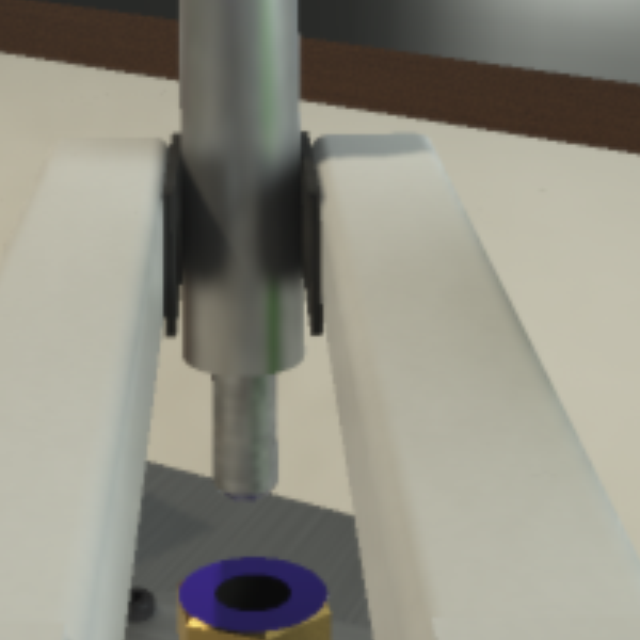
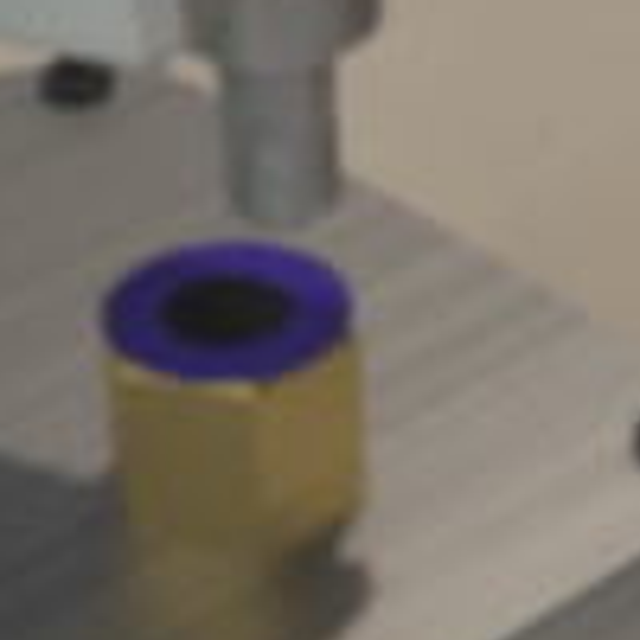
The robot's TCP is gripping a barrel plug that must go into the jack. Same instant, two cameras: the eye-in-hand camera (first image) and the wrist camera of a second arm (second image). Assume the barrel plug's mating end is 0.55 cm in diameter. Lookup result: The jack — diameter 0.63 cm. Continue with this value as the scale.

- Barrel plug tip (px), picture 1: (245, 491)
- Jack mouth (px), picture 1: (252, 592)
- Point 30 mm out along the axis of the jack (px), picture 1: (246, 213)
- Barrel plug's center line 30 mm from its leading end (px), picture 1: (240, 126)
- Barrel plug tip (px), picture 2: (284, 209)
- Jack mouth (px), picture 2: (227, 311)
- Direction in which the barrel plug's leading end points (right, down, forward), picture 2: [-0.03, 0.82, 0.57]
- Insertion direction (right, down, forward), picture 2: [-0.03, 0.82, 0.57]
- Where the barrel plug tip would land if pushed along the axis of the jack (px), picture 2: (291, 322)
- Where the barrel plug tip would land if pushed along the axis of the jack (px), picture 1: (247, 573)
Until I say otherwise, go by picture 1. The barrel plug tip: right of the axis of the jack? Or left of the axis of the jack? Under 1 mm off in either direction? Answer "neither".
neither
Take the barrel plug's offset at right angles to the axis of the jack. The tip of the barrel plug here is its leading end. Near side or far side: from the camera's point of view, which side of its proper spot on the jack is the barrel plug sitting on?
Far side
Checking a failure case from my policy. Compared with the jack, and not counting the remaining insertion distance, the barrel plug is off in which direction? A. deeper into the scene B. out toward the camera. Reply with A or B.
A
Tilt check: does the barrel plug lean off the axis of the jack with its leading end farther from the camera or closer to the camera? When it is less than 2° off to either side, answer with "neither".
neither
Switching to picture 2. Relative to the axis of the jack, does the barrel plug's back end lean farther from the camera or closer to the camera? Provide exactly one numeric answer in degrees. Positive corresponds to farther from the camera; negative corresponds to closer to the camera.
0
